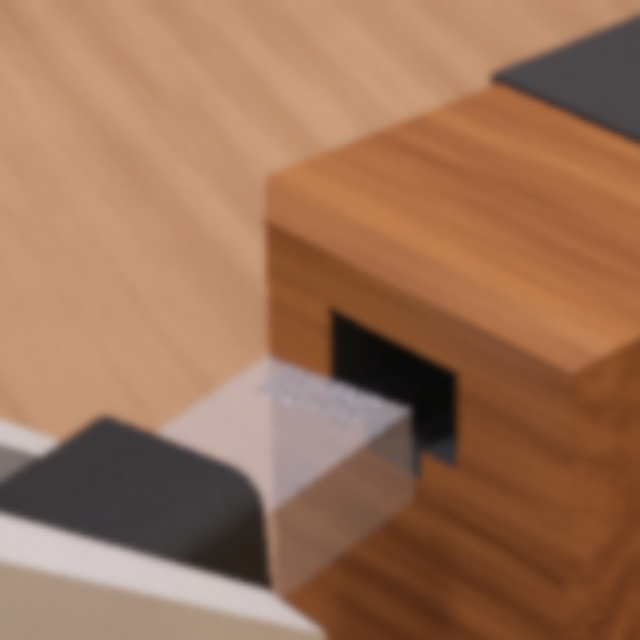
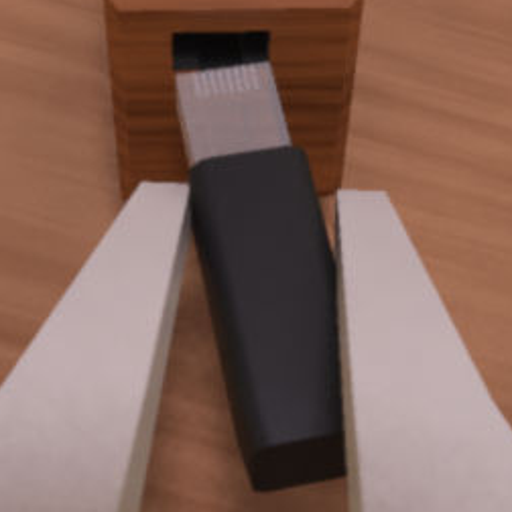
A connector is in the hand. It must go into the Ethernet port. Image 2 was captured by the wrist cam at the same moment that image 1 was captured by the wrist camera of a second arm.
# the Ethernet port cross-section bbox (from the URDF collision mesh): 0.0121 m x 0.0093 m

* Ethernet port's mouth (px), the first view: (392, 388)
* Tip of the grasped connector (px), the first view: (343, 425)
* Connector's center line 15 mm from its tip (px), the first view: (190, 535)
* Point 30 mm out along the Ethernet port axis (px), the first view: (25, 558)
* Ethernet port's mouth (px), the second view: (220, 50)
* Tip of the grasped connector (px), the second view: (222, 83)
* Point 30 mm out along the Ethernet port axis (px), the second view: (232, 249)
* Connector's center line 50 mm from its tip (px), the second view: (311, 455)
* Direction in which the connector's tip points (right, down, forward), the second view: [-0.24, -0.84, 0.49]
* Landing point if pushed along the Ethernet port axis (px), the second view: (220, 56)
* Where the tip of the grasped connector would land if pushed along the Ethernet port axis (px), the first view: (392, 402)

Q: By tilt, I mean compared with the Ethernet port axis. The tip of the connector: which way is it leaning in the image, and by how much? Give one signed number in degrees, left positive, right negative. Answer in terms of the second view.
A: 8°

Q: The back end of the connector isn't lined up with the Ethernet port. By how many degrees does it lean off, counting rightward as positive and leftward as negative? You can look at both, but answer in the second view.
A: +8°

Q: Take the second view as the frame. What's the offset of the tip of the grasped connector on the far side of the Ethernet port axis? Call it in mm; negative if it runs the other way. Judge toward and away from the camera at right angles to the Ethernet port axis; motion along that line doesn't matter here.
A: 1.1

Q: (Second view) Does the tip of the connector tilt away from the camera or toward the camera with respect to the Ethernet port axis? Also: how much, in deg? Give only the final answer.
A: Toward, 4°

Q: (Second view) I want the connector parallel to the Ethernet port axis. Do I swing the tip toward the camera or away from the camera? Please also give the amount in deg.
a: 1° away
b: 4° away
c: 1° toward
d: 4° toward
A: b

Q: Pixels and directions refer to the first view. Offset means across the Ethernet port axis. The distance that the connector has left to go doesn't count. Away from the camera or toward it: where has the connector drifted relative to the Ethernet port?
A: Away from it

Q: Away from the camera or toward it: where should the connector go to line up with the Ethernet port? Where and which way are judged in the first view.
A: Toward it

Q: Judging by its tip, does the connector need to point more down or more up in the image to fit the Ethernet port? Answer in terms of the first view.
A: down

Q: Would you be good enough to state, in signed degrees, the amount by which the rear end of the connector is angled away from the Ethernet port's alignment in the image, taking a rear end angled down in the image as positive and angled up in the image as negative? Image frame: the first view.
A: +8°
